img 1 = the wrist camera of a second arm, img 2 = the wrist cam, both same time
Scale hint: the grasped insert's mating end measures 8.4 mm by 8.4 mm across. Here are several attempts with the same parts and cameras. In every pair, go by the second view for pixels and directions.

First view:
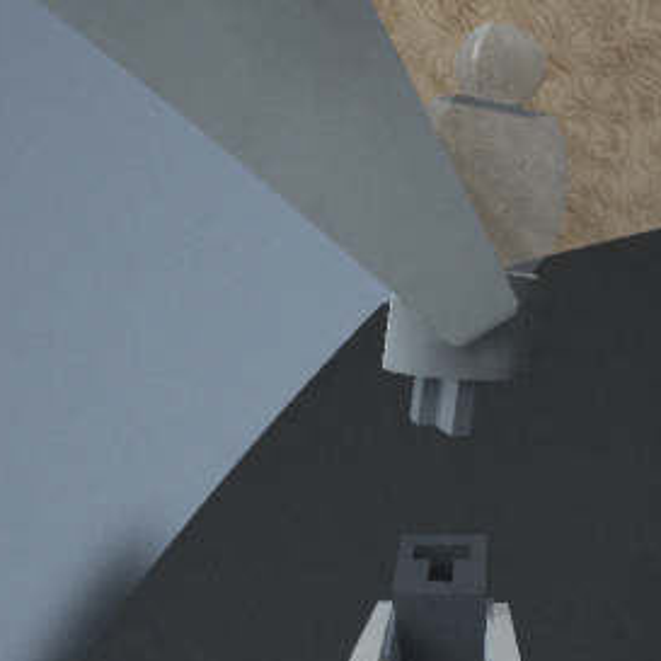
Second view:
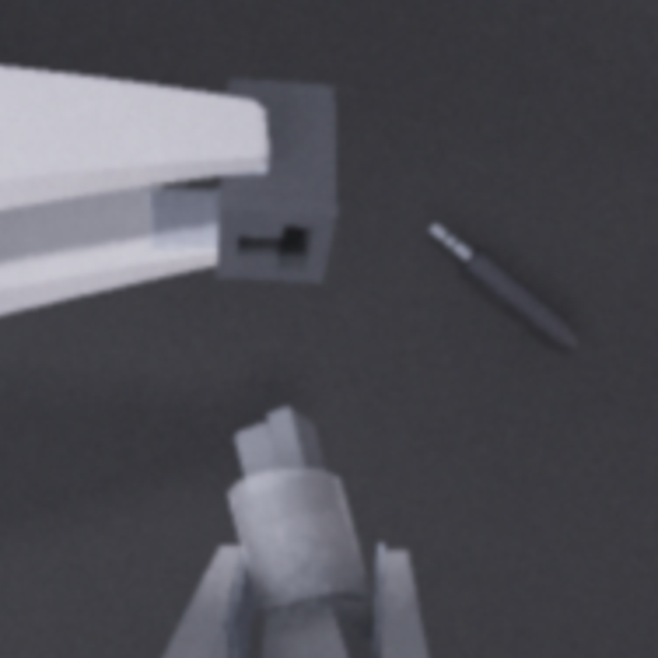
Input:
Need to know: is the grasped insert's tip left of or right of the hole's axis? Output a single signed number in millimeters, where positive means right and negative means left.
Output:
-0.2

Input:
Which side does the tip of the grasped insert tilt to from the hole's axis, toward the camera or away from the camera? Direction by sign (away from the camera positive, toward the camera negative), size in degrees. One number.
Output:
-9
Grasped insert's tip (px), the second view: x=269, y=424
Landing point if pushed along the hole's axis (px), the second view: x=271, y=256

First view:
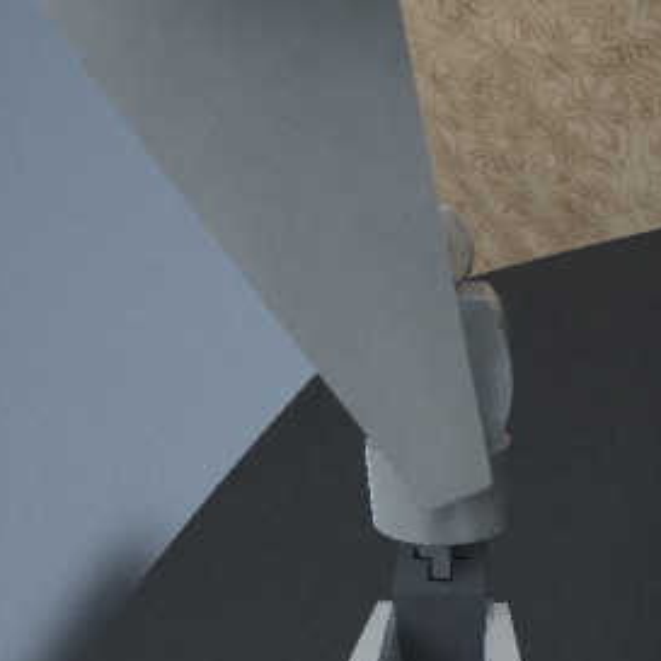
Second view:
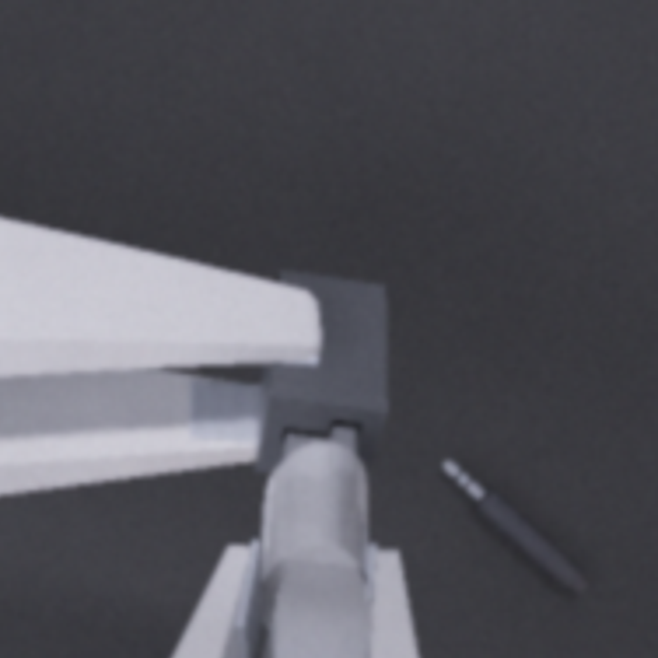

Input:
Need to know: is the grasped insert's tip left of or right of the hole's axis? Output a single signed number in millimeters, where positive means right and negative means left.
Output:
-0.2

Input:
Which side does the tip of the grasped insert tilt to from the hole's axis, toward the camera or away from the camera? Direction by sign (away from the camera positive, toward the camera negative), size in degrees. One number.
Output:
0
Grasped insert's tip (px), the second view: x=317, y=445
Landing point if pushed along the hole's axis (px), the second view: x=317, y=444

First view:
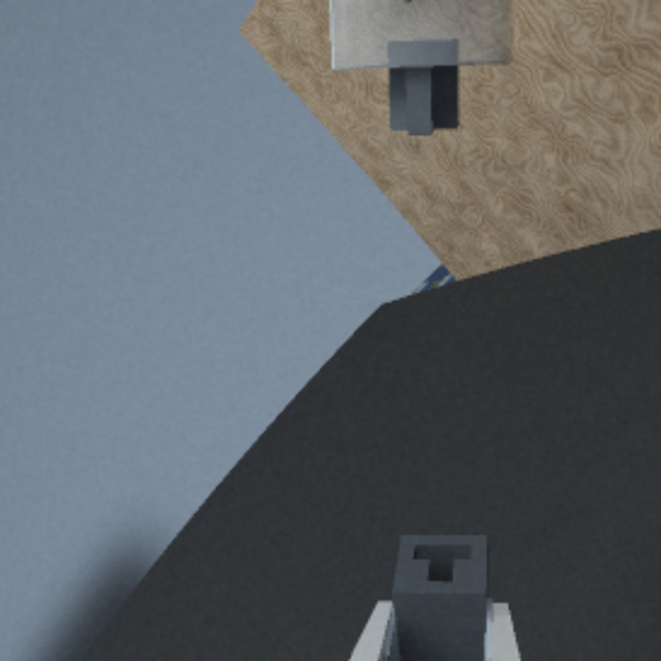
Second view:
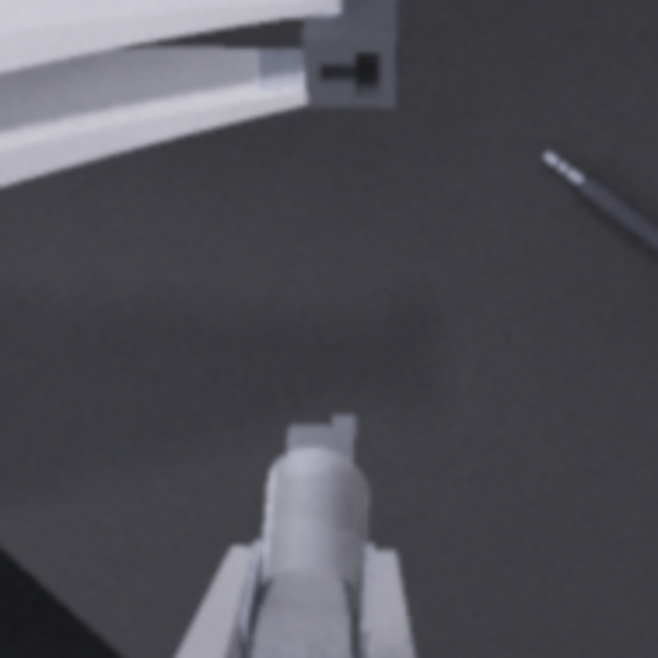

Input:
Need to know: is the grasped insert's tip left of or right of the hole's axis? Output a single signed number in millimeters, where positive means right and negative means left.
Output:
0.0

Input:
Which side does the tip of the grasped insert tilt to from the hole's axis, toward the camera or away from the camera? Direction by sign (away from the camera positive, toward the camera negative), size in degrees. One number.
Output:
0
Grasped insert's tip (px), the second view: x=322, y=431
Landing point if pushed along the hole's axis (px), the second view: x=349, y=73

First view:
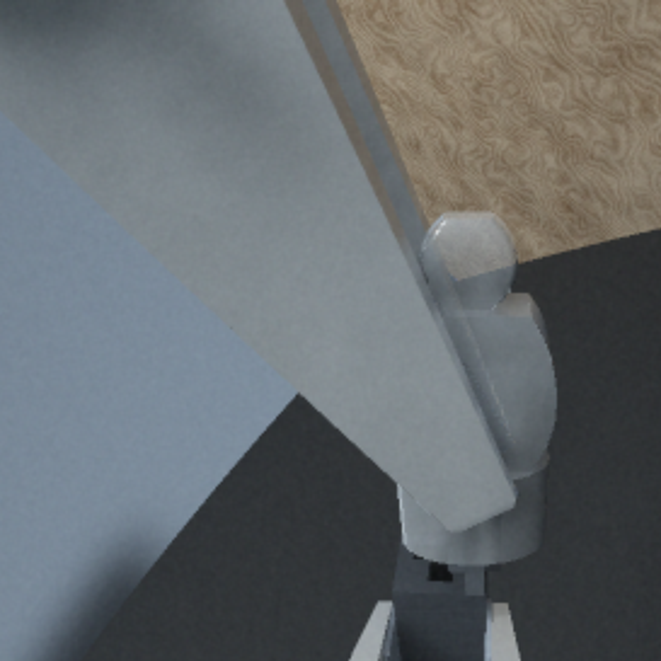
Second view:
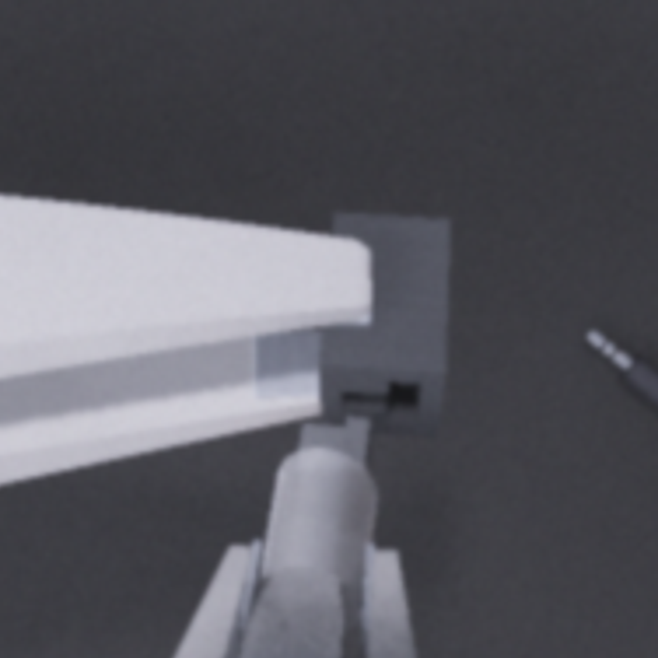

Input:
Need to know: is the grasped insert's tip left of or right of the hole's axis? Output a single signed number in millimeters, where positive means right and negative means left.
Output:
-5.0
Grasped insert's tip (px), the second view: x=337, y=432
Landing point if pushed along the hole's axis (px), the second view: x=337, y=424
